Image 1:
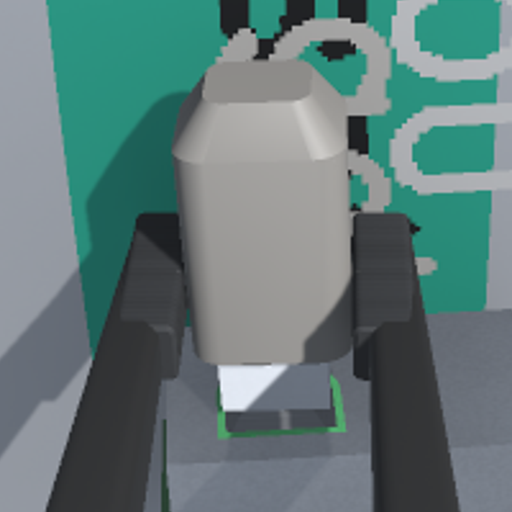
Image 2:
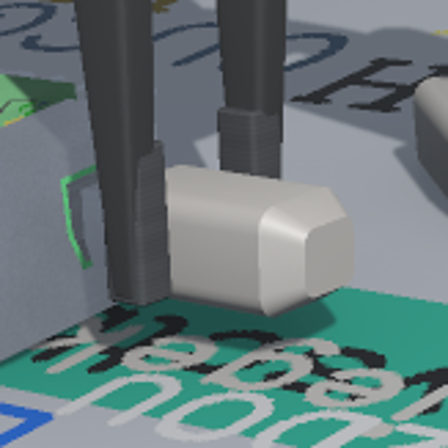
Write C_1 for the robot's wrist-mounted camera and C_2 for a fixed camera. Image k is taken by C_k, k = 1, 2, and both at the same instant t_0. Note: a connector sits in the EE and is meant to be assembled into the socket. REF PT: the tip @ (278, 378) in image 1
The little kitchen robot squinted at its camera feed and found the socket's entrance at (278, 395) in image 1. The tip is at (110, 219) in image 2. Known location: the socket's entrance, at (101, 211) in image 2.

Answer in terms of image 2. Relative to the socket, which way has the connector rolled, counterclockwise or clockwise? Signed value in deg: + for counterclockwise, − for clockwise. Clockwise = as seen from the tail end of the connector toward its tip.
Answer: -5.1
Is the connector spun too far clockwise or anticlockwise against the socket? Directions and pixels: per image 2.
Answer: clockwise
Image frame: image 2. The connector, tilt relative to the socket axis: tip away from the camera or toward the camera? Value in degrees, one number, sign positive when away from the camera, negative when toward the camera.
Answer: -2.1
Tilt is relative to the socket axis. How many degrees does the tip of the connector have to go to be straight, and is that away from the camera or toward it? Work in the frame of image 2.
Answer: 2.1°, away from the camera
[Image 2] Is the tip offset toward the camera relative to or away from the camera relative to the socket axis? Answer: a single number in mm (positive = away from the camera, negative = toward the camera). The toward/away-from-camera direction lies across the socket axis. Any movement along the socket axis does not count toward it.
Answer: 0
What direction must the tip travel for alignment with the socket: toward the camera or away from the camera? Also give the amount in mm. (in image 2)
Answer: 0 mm
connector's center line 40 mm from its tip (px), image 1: (260, 120)
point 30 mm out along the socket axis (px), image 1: (273, 211)
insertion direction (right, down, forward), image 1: [0.00, 0.85, 0.53]
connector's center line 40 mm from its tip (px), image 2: (302, 252)
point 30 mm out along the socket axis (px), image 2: (238, 234)
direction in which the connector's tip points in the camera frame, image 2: [-0.76, -0.20, 0.62]
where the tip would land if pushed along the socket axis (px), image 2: (101, 218)
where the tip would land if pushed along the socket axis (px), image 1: (278, 389)
